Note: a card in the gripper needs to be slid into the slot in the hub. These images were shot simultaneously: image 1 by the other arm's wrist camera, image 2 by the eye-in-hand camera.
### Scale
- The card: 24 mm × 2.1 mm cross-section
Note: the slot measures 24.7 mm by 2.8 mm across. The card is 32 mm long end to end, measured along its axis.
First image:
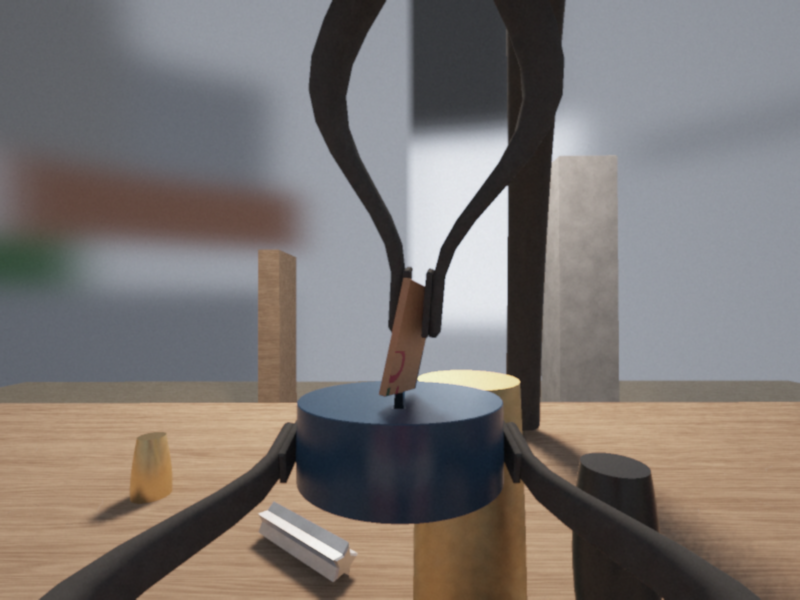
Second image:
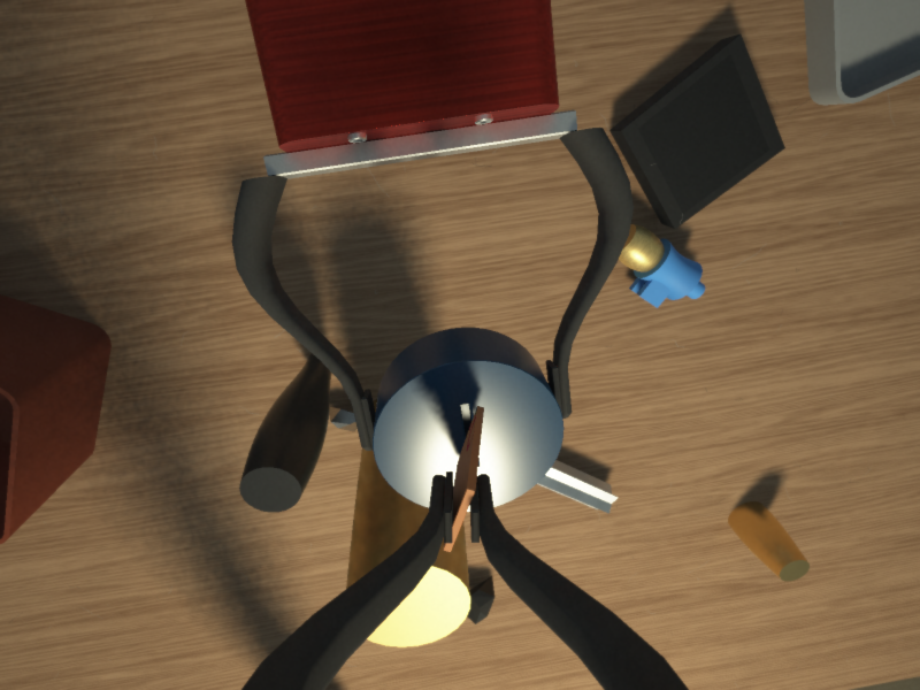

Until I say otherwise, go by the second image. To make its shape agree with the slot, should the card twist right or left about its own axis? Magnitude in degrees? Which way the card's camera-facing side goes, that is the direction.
left, 22°

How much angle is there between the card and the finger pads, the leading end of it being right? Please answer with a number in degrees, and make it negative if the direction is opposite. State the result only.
7

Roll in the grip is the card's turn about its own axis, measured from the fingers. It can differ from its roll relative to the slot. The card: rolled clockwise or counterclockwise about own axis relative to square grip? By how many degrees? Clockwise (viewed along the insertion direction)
clockwise, 15°

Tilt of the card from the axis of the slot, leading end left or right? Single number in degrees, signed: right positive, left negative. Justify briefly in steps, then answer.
Leading end at [470, 436]
30 mm back along its center line: [459, 515]
If it were straight, that would be at [484, 513]
The difference has a component of 25.3 px left
At about 4.02 px/mm, that's 25.3 / 4.02 = 6.3 mm
Its tail end leans asin(6.3 / 30) = 12° that way, so its leading end points right
=> 12

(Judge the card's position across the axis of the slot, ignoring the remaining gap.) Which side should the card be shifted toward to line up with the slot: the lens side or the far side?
the far side

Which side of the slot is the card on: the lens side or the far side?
the lens side
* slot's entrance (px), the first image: [398, 398]
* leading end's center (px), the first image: [398, 391]
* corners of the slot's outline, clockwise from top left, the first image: [394, 390], [403, 390], [403, 408], [393, 408]
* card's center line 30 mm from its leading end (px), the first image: [420, 291]
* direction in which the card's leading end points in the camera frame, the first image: [-0.21, 0.98, -0.04]
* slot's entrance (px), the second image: [470, 436]
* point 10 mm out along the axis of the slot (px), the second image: [474, 458]
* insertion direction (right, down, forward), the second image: [-0.10, -0.46, 0.88]
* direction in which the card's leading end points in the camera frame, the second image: [0.11, -0.49, 0.87]
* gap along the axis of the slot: 2.5 mm
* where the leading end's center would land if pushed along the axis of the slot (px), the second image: [469, 430]
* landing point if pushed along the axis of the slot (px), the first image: [398, 400]

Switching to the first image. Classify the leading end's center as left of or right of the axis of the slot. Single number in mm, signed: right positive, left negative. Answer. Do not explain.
0.0
